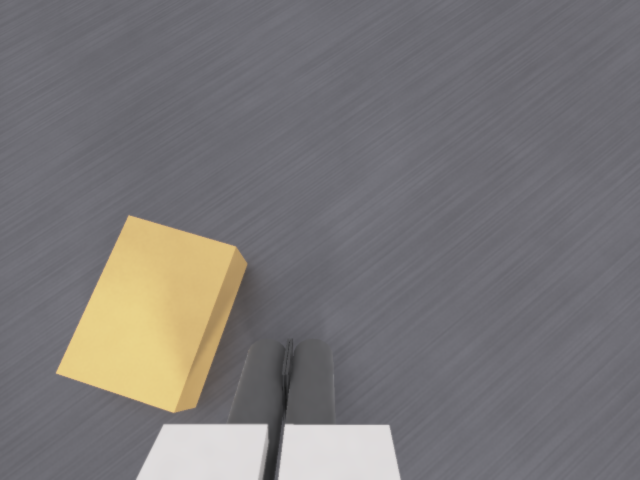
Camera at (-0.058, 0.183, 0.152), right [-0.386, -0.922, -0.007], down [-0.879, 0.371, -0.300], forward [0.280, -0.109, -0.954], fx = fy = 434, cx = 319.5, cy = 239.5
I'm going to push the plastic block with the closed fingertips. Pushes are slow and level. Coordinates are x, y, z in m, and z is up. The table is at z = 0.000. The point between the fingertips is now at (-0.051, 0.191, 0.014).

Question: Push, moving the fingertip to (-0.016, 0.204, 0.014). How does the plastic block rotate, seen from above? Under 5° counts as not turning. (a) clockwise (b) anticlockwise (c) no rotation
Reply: b

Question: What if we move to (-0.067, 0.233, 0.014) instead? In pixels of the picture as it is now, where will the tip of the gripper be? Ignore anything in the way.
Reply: (171, 478)

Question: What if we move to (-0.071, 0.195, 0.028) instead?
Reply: (300, 445)
